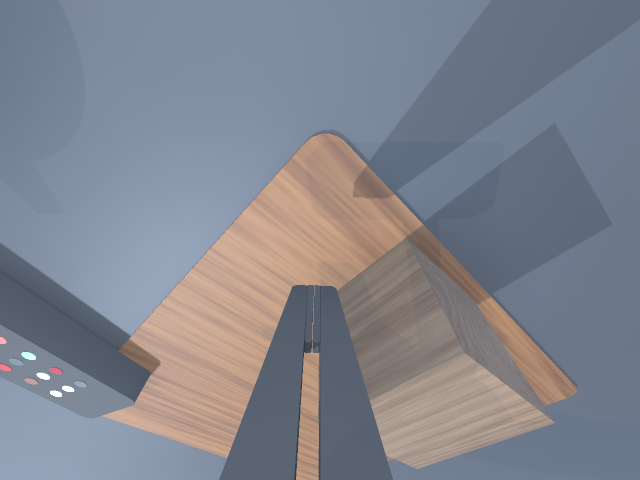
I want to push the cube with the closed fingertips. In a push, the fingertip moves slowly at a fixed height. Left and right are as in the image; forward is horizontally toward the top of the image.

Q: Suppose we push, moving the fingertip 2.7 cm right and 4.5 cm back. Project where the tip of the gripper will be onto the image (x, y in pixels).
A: [372, 361]

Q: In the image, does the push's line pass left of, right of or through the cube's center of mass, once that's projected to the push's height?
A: Left of it

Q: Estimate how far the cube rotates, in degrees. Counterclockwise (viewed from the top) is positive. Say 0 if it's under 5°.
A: 22

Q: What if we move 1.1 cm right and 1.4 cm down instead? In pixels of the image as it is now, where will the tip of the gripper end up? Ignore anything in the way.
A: [341, 267]

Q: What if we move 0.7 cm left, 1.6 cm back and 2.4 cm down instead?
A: [302, 280]

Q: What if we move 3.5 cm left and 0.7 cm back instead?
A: [225, 303]

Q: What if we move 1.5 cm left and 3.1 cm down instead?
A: [285, 245]

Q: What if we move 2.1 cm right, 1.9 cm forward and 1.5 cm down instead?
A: [367, 228]
